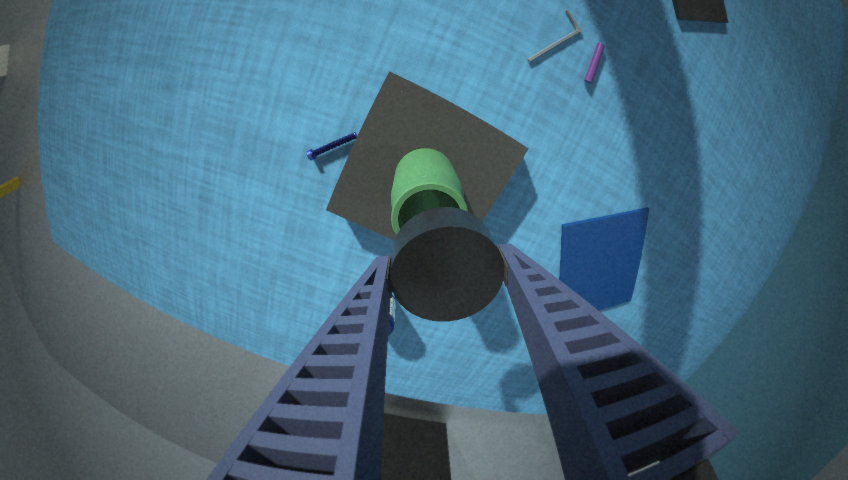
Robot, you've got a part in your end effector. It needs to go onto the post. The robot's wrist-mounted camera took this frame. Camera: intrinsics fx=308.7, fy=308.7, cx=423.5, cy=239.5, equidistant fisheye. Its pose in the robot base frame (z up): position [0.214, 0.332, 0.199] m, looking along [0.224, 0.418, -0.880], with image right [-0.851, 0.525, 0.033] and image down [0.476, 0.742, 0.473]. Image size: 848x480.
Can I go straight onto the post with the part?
No. Move the part 3 mm to the left and 3 mm toward the viewer. Then push it straight on.
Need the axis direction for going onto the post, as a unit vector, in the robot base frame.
[0.00, 0.00, -1.00]
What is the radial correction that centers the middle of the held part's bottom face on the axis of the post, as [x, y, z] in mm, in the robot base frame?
[1.8, -4.2, 0.0]
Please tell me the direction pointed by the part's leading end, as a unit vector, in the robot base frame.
[0.01, 0.00, -1.00]
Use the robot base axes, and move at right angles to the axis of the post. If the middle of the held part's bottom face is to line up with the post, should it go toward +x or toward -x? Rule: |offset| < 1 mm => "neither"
+x
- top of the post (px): (430, 219)
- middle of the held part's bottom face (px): (443, 254)
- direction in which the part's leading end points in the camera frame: [-0.05, -0.47, 0.88]
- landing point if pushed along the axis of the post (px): (438, 225)
